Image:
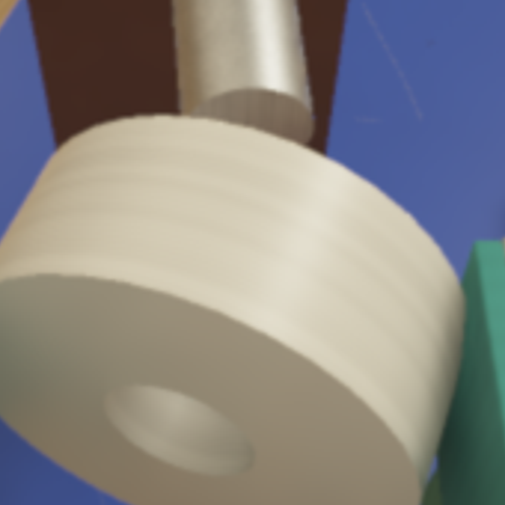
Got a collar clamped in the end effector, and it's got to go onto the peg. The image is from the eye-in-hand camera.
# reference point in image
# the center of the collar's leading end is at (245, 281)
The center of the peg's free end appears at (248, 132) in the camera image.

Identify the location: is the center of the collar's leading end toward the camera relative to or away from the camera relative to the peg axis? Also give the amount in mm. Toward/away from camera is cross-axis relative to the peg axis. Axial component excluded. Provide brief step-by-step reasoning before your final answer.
Leading end at (245, 281), peg at (248, 132)
Gap along the axis ≈ 13.7 mm
Pushed straight on, it lands at (230, 132)
Its miss has a component of 1.6 px toward the camera
Scale that way ≈ 8.3 px/mm
Offset = 1.6 / 8.3 = 0.2 mm
=> Toward, 0.2 mm

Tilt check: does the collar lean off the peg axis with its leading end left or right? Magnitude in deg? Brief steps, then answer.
Leading end at (245, 281)
10 mm back along its center line: (194, 396)
If it were straight, that would be at (257, 408)
The difference has a component of 61.2 px left
At about 14.91 px/mm, that's 61.2 / 14.91 = 4.1 mm
Its back end leans asin(4.1 / 10) = 24° that way, so its leading end points right
=> Right, 24°

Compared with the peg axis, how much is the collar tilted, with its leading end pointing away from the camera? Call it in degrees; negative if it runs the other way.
+5

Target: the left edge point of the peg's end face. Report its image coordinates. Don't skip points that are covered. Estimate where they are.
(182, 139)

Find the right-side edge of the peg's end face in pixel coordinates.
(313, 125)

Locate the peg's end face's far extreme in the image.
(251, 172)

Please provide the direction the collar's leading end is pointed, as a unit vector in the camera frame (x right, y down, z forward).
[0.35, -0.79, 0.50]

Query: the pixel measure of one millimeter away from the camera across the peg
8.3

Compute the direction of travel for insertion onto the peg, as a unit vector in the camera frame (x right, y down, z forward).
[-0.07, -0.87, 0.49]
